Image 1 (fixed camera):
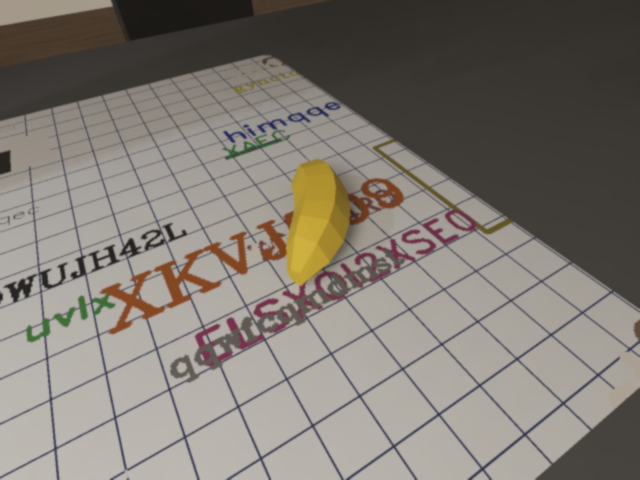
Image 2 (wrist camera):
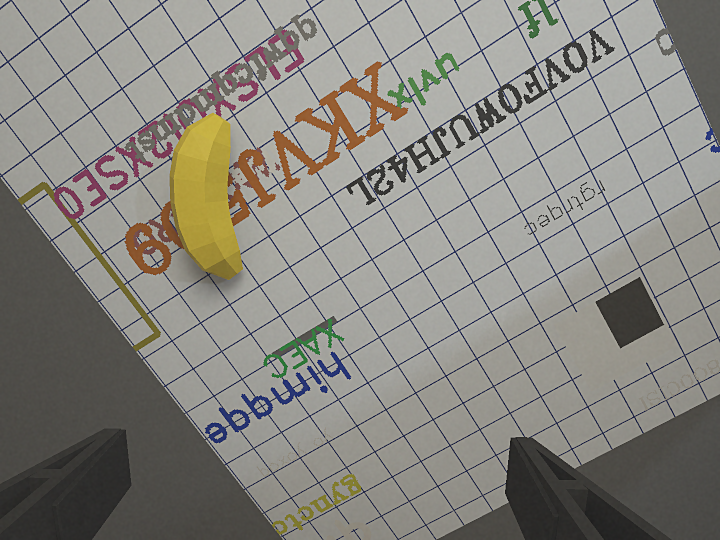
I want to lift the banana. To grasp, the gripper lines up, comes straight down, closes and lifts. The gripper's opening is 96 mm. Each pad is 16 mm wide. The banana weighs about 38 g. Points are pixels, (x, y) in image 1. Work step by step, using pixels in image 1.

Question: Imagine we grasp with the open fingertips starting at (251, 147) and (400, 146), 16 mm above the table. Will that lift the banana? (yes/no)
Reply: Way in: clear.
Between the pads: nothing. They close 9 mm to the side of it.
Answer: no
